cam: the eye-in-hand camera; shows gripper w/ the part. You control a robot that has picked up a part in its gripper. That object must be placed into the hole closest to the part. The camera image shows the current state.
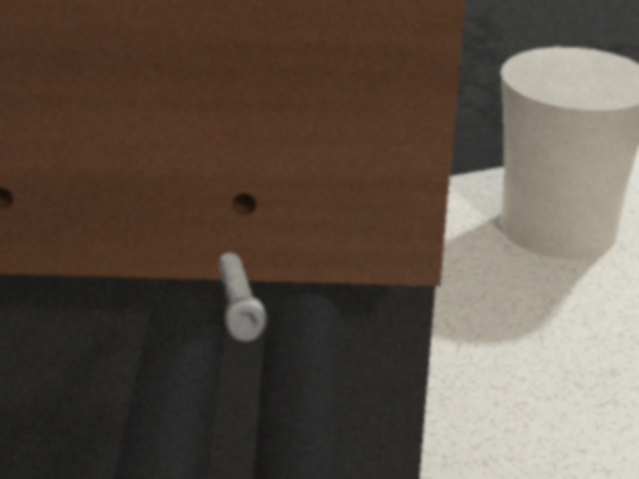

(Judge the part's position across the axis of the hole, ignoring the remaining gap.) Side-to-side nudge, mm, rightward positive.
1.0 mm
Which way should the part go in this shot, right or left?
It should go right.
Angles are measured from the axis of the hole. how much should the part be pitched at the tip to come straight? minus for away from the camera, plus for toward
+18°
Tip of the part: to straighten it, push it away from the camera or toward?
Toward
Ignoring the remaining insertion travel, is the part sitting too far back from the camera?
No.
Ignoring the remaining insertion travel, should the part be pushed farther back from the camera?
Yes.
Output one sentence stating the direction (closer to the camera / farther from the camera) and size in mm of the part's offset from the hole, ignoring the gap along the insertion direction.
The part is 1.3 mm closer to the camera.
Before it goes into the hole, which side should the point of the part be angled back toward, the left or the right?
It should be angled back toward the right.
